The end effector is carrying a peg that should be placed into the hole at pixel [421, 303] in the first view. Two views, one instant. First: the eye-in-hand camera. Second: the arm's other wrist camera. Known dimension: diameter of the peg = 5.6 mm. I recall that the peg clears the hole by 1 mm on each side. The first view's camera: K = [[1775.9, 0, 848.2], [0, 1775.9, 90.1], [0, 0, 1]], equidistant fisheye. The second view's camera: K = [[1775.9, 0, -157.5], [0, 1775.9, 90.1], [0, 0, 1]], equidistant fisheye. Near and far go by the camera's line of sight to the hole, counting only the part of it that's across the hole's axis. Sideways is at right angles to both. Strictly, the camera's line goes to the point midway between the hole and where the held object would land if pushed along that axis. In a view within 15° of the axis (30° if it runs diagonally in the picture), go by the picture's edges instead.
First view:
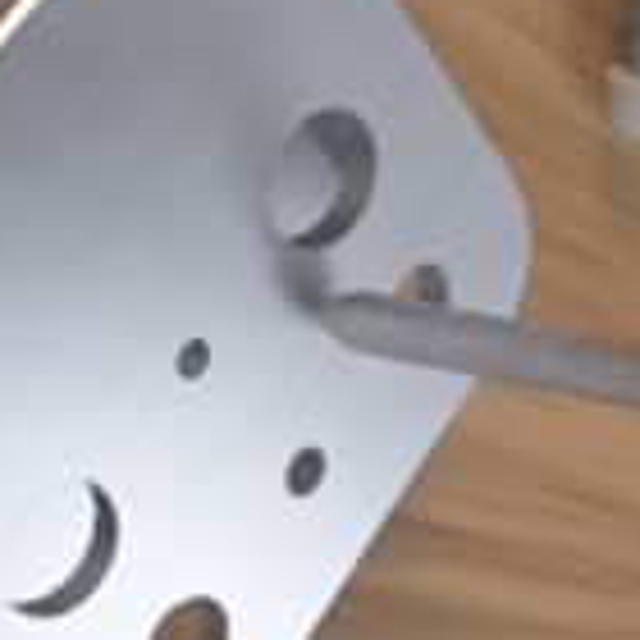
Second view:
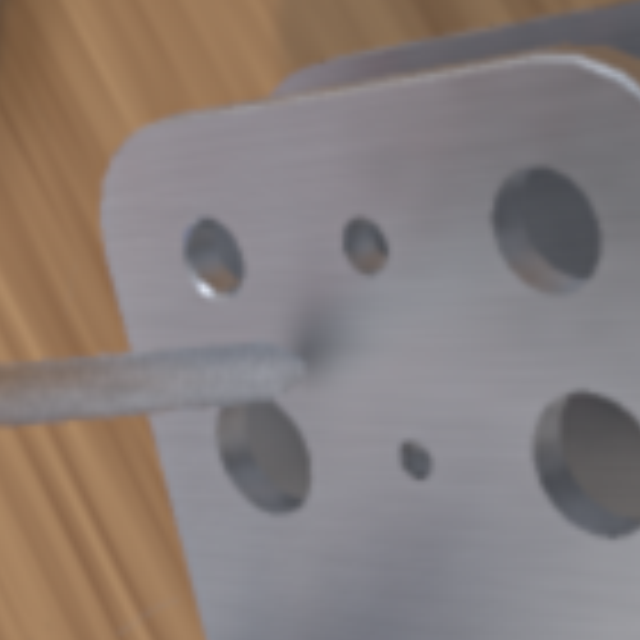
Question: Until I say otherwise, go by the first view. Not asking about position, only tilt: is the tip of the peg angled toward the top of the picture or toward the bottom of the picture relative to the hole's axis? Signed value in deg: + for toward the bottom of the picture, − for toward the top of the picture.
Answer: 11
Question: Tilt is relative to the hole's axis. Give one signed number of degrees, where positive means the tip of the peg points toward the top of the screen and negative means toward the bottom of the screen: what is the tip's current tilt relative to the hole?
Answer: -11
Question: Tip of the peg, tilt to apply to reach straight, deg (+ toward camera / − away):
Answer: -19°
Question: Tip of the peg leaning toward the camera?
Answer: Yes
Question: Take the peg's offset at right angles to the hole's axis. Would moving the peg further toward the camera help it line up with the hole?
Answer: No
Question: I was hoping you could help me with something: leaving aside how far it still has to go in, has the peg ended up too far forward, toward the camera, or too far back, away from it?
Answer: forward
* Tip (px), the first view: (323, 313)
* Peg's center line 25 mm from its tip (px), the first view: (587, 365)
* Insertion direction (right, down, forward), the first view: [-0.85, -0.22, 0.48]
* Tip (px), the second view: (297, 367)
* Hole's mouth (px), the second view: (213, 258)
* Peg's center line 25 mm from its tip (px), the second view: (43, 391)
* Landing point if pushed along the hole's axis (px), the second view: (302, 365)
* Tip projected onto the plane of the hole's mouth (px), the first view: (318, 311)
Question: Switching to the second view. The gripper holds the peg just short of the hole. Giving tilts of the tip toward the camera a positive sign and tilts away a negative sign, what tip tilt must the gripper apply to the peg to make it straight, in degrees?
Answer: -13°
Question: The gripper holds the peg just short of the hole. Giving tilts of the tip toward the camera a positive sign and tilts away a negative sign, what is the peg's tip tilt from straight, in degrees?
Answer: +13°
